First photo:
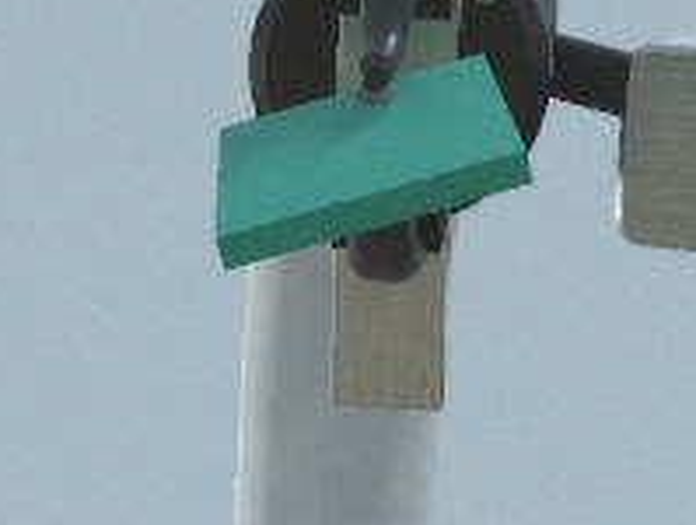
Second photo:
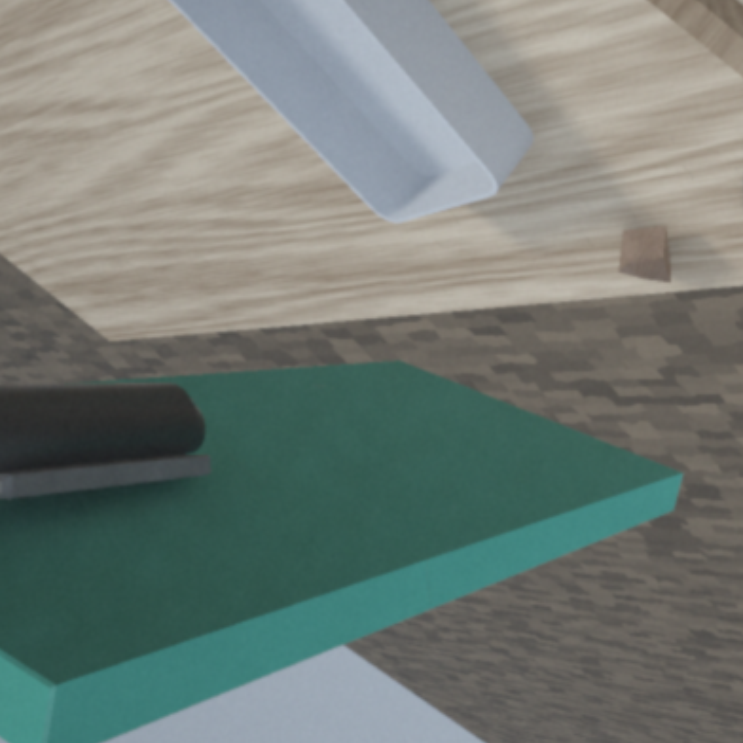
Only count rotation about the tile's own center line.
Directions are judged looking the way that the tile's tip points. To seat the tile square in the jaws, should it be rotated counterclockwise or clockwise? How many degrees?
counterclockwise, 18 deg
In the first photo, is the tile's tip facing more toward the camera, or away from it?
toward
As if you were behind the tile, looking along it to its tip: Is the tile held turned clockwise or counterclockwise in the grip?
clockwise
